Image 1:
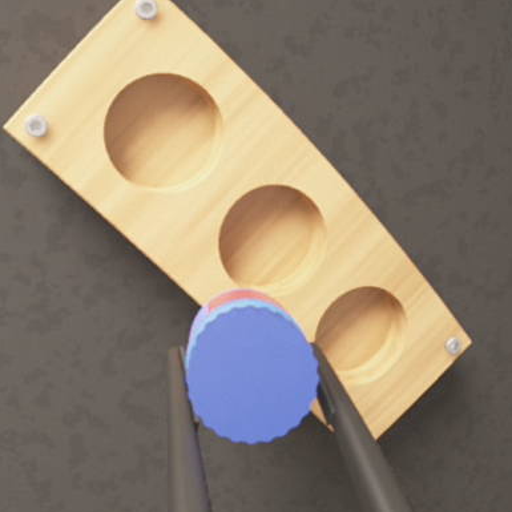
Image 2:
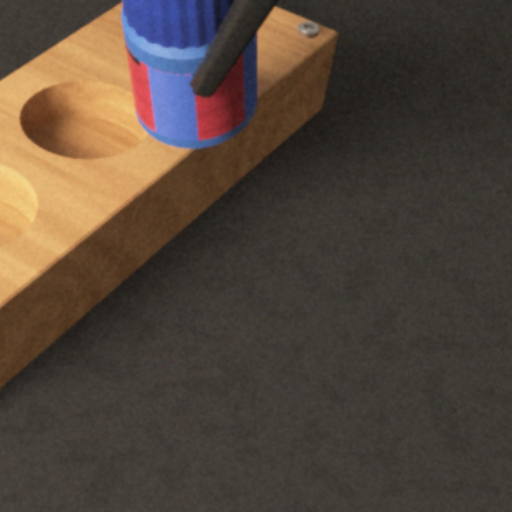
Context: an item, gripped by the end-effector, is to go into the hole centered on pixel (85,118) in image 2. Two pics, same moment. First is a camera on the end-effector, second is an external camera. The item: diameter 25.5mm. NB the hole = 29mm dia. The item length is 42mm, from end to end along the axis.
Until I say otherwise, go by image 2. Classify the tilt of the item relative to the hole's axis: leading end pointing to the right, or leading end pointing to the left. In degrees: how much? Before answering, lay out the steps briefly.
Leading end at [196, 106]
20 mm back along its center line: [190, 38]
If it were straight, that would be at [206, 22]
The difference has a component of 15.5 px to the left
At about 5.11 px/mm, that's 15.5 / 5.11 = 3.0 mm
Its rear end leans asin(3.0 / 20) = 9° that way, so its leading end points to the right
So: Right, 9°
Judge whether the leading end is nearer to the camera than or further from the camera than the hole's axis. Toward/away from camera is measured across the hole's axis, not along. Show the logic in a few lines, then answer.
Image 2: leading end at [196, 106], hole at [85, 118]
Image 1: leading end at [242, 339], hole at [273, 241]
Let g be the gap along the axis, d the offset away from image 2's camera, and s the offset to the right in image 2
s ≈ 23.6 mm
In image 2 it looks 3.3 mm out along the axis: 0.81 g + 0.58 d - 0.03 s = 3.3
In image 1 it looks 7.6 mm out along the axis: 0.37 g + 0.85 d + 0.38 s = 7.6
Solving: g = 8.9 mm, d = -5.5 mm
So: Nearer
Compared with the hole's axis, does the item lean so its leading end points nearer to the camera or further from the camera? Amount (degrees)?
Further, 14°
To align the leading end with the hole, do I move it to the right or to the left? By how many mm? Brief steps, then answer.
Leading end at [196, 106], hole at [85, 118]
Gap along the axis ≈ 9.1 mm
Pushed straight in, it lands at [191, 141]
Its miss has a component of 108.3 px to the right
Scale that way ≈ 4.58 px/mm
Offset = 108.3 / 4.58 = 23.6 mm
So: Left, 23.6 mm
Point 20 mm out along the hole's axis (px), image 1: [300, 260]
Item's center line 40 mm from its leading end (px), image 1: [252, 377]
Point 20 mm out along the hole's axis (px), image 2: [88, 39]
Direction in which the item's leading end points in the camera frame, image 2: [0.15, 0.50, 0.86]
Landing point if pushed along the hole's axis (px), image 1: [233, 327]
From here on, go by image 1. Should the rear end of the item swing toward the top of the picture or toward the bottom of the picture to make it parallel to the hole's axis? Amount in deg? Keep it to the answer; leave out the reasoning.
Down, 11°
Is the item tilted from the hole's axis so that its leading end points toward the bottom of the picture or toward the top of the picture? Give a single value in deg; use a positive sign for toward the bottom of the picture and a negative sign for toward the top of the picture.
11
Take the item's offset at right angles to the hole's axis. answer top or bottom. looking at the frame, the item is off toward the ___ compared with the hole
bottom
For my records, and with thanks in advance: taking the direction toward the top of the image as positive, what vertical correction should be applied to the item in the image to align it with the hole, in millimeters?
+22.6 mm
